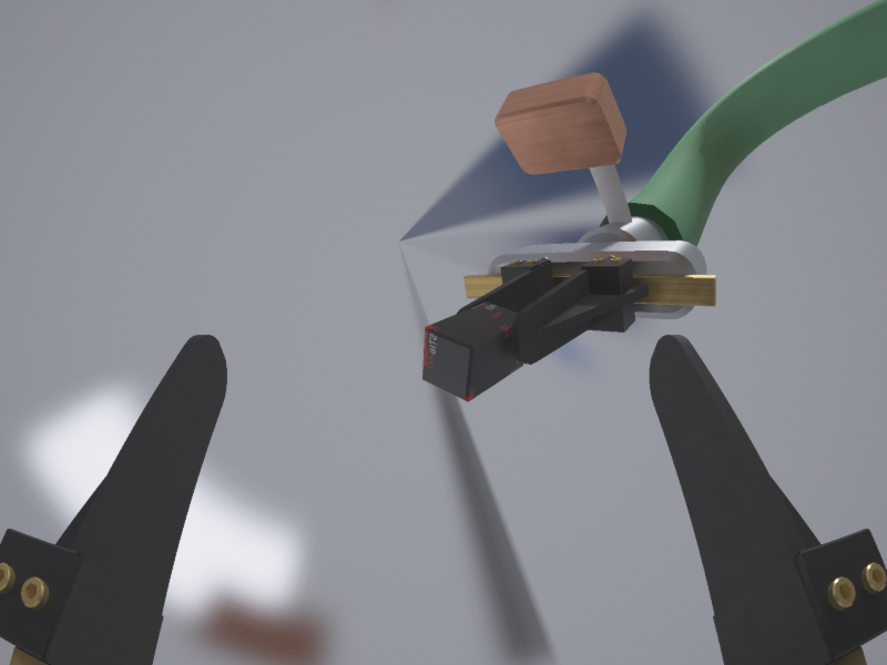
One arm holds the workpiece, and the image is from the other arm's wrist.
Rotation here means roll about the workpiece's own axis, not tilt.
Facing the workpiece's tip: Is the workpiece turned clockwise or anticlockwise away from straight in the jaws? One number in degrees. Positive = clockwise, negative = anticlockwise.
+15
